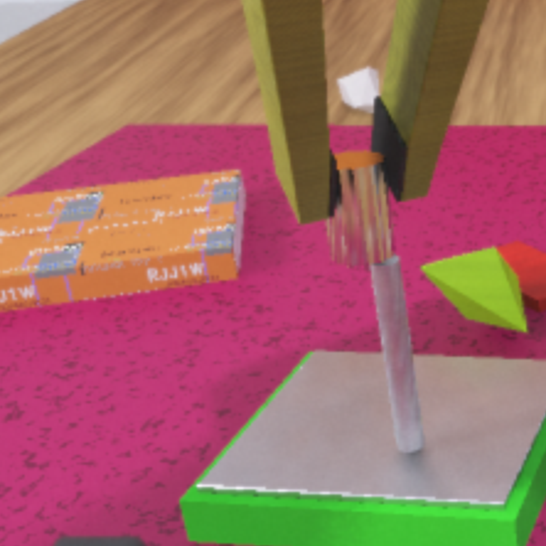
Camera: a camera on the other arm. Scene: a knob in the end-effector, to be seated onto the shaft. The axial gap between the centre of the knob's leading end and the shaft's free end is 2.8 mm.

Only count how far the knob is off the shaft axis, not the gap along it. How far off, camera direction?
5 mm too close to the camera.

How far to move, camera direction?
5 mm away from the camera.

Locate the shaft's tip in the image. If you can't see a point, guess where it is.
(383, 254)

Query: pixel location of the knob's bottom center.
(363, 254)

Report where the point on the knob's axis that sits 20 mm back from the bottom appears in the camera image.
(353, 172)

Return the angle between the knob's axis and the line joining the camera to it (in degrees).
69.6°

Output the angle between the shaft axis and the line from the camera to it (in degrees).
67.4°

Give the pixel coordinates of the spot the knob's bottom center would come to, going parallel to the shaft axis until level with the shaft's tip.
(365, 265)
